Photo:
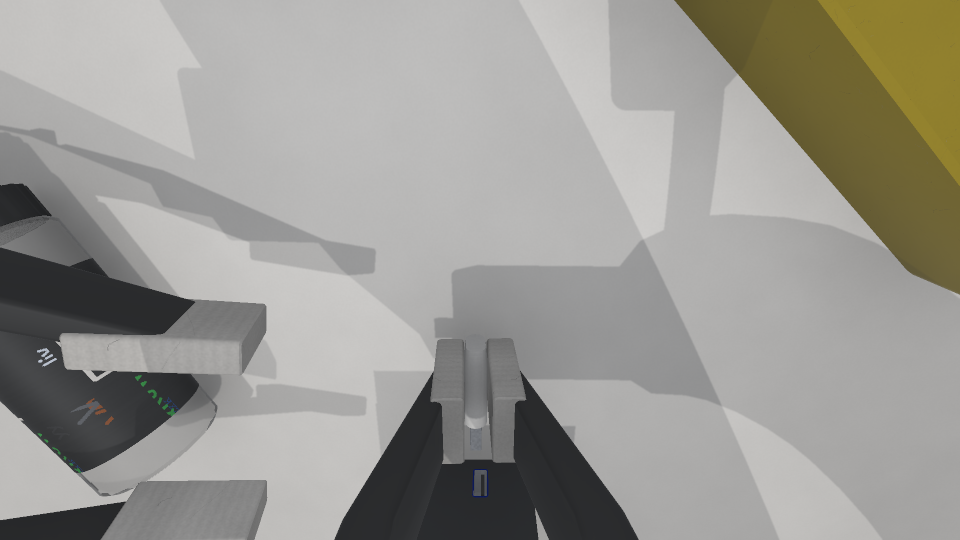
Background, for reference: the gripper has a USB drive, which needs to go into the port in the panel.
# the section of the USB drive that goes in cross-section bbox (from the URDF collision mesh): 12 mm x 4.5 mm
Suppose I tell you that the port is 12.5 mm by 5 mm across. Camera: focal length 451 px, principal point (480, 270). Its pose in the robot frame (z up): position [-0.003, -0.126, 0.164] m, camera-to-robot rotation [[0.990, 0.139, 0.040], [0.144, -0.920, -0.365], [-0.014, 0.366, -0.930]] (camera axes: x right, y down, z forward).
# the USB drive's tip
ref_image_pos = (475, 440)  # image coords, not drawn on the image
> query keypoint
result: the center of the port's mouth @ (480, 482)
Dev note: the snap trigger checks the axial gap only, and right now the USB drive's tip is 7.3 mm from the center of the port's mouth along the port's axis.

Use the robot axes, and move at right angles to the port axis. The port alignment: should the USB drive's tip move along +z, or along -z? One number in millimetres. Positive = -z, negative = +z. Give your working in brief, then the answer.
Move right ≈ 1.9 mm, along [0.99, 0.14, -0.02]
Move farther from the camera ≈ -14.8 mm, along [-0.02, 0.00, -1.00]
z: 1.9 × -0.02 + -14.8 × -1.0 = 14.8 mm
=> -14.8

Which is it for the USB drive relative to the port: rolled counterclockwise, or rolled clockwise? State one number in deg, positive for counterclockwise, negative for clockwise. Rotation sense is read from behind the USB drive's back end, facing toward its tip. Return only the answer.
3

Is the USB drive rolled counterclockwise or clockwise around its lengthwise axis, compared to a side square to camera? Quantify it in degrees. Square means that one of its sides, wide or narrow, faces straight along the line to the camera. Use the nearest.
Counterclockwise, 1 deg

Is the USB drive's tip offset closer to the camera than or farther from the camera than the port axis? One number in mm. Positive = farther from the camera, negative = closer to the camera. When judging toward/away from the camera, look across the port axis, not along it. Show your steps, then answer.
Tip at (475, 440), port at (480, 482)
Gap along the axis ≈ 7.3 mm
Pushed straight in, it lands at (475, 454)
Its miss has a component of 28.7 px farther from the camera
Scale that way ≈ 1.93 px/mm
Offset = 28.7 / 1.93 = 14.9 mm
=> 14.9

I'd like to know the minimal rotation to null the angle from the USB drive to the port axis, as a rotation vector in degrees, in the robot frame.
[0, 0, 0]

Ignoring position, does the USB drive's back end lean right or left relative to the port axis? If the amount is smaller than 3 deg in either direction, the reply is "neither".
neither

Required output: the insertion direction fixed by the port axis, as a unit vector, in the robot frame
[0.14, -0.99, 0.00]

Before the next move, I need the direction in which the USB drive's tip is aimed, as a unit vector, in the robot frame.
[0.14, -0.99, 0.00]

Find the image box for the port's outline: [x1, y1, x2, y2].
[473, 470, 486, 496]

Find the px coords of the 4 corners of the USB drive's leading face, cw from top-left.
(469, 430), (480, 429), (481, 450), (470, 451)

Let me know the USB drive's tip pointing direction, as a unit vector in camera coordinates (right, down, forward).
[0.00, 0.93, 0.37]

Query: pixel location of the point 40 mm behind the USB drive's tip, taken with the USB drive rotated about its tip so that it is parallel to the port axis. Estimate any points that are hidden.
(475, 356)

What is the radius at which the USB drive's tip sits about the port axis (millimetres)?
15.0 mm
